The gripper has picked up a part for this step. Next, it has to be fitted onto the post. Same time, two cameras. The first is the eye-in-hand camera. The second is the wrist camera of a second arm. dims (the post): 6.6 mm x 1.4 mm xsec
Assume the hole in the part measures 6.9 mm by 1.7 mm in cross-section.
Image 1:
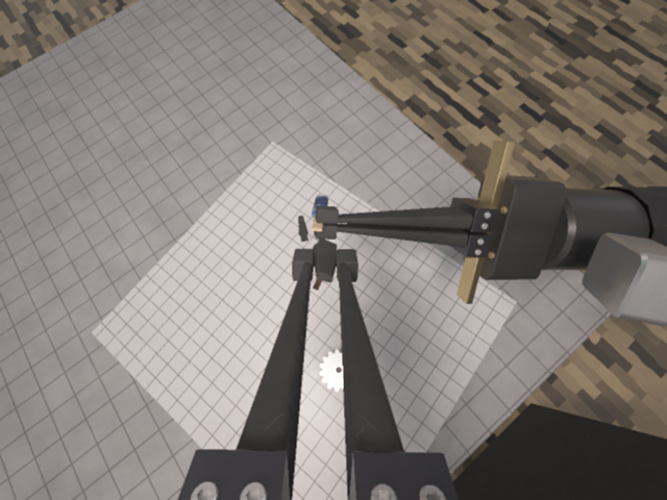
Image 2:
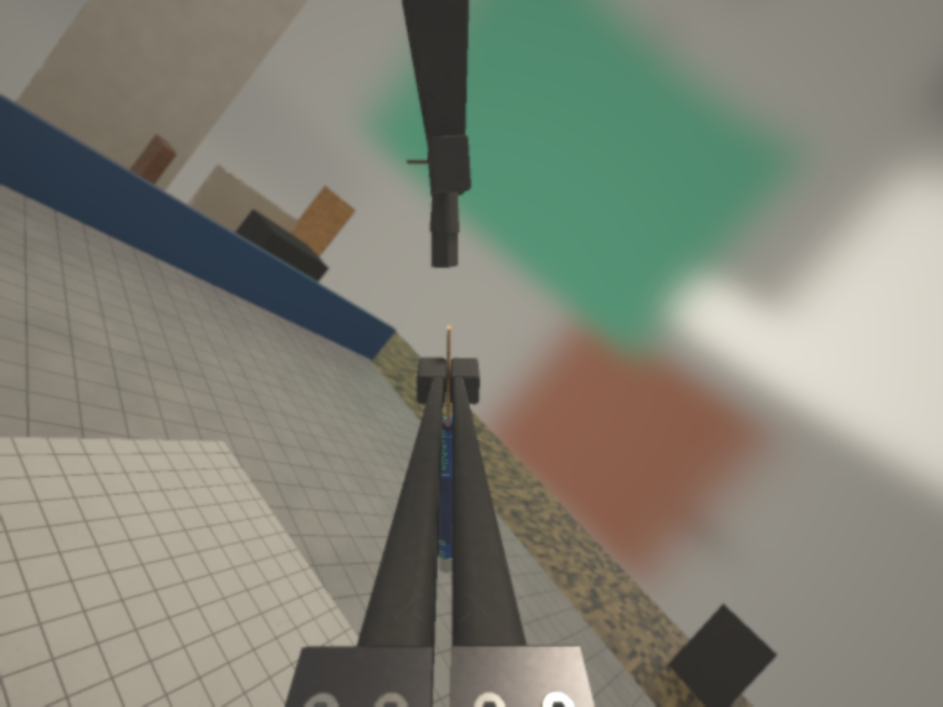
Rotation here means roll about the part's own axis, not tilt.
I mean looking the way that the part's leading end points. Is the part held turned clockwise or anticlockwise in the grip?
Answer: Clockwise
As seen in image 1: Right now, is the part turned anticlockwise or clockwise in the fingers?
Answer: Clockwise
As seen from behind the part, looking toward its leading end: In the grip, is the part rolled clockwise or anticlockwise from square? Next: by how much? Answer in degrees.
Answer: Clockwise, 22°
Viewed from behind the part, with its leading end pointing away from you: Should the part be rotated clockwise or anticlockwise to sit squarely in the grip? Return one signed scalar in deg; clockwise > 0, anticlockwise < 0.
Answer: -22
